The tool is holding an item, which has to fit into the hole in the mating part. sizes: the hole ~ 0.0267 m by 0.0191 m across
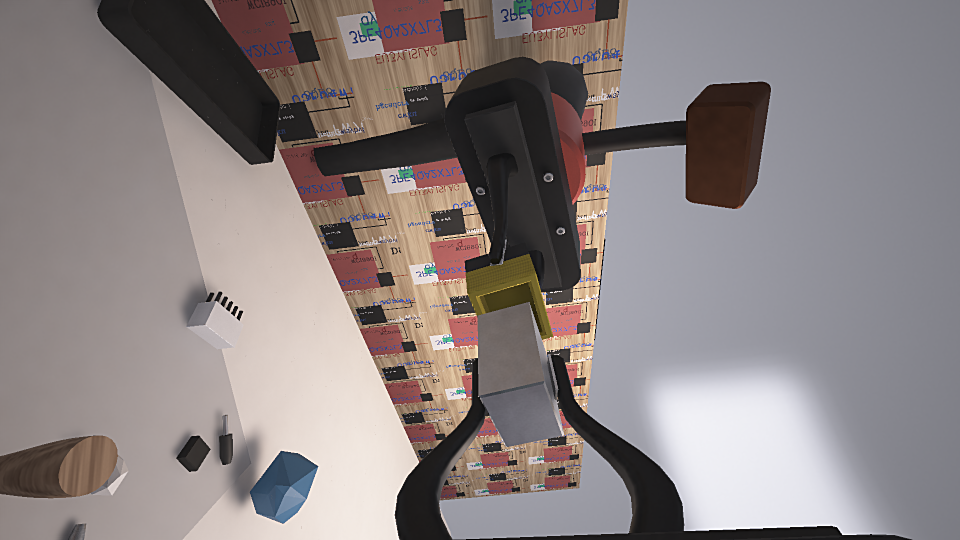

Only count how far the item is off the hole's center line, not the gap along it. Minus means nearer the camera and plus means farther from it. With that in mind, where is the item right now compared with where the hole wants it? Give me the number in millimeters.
-2 mm
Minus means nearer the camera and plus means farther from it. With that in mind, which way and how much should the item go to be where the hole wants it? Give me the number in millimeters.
+2 mm
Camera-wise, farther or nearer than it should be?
Nearer
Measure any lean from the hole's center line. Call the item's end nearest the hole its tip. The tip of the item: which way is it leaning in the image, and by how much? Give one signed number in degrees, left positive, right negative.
-4°
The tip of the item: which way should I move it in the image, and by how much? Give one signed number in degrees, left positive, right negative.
4°
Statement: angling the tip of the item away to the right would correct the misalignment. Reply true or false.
false
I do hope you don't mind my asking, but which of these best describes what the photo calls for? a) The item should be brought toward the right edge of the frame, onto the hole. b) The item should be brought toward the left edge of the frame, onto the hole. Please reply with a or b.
a
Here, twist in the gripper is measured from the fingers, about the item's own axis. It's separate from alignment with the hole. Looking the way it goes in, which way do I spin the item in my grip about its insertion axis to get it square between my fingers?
Clockwise
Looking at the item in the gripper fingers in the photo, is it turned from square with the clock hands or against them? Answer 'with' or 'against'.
against
